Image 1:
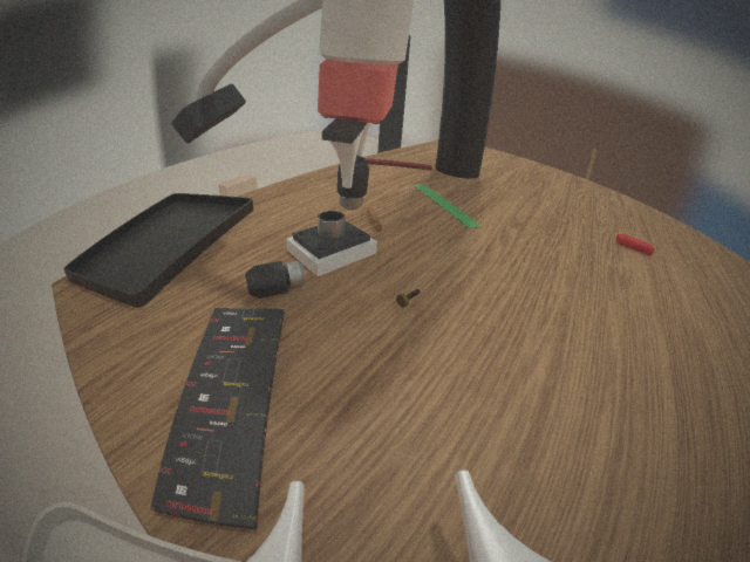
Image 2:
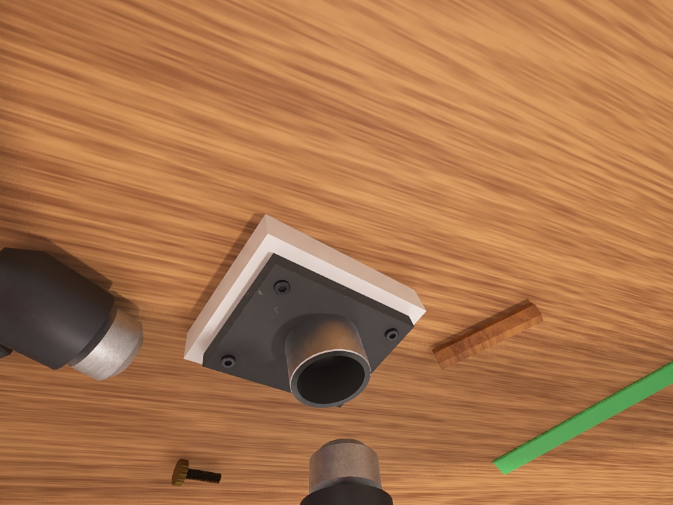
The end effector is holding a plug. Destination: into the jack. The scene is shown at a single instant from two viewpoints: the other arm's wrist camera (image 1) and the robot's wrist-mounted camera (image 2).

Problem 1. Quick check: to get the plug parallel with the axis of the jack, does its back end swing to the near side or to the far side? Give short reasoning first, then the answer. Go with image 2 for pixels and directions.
If it were straight, the plug would be seen about 59° from end-on
It's seen about 63° from end-on
Its back end leans 63 - 59 = 4° to the far side, so its tip points to the near side
So: Near side

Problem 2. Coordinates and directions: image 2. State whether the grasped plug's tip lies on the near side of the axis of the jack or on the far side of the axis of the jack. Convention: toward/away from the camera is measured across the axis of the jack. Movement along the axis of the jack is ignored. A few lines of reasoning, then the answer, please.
Image 2: tip at (343, 451), jack at (331, 380)
Image 1: tip at (350, 205), jack at (331, 216)
Let g be the gap along the axis, d the offset away from image 2's camera, and s the offset to the right in image 2
s ≈ -1.1 mm
In image 2 it looks 18.9 mm out along the axis: 0.77 g + 0.64 d = 18.9
In image 1 it looks 15.7 mm across the axis (right is positive): 0.98 d + 0.21 s = 15.7
Solving: g = 11.0 mm, d = 16.3 mm
So: Far side
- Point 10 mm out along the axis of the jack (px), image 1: (331, 204)
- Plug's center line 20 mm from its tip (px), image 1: (352, 183)
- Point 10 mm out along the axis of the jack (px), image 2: (338, 410)
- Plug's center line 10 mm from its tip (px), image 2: (345, 489)
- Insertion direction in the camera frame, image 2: [-0.20, -0.53, 0.83]
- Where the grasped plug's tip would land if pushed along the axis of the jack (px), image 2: (335, 417)
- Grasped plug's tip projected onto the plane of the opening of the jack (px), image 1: (350, 218)
